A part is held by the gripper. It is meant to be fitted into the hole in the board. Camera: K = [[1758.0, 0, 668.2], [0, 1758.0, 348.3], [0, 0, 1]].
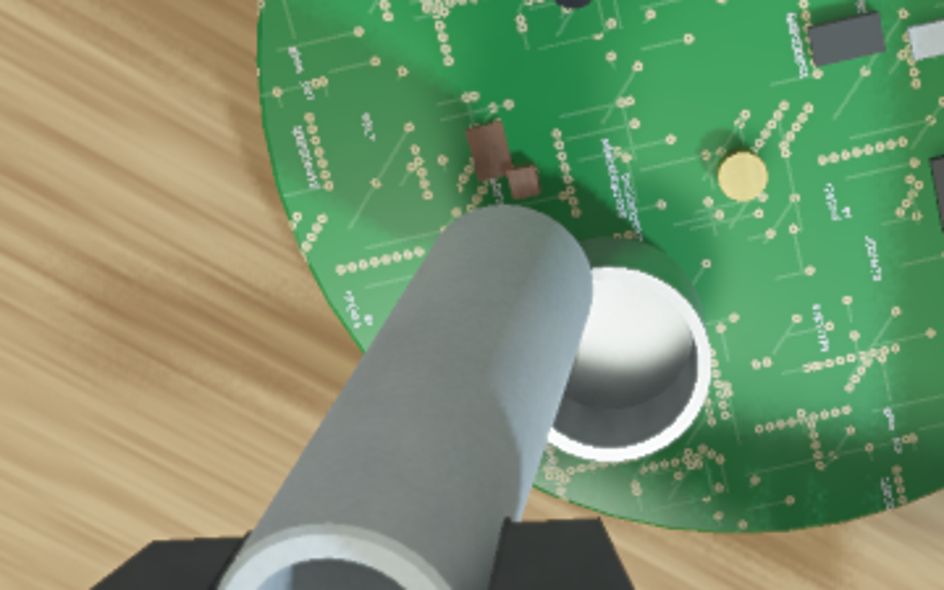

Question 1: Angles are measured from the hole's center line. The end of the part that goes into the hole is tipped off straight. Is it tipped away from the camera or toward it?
toward
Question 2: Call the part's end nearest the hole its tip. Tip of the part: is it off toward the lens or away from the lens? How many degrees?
Toward the lens, 6°
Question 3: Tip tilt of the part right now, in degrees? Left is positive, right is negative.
-6°
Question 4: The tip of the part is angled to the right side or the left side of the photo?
It is angled to the right side.
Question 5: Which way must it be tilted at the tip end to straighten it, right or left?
left
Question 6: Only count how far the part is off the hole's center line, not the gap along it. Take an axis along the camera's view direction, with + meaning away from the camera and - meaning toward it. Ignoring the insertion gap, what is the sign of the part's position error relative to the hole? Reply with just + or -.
-
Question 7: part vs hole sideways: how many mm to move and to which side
13 mm, right
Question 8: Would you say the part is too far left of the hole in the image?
Yes
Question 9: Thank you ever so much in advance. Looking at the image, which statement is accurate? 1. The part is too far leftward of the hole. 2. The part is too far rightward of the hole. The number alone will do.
1
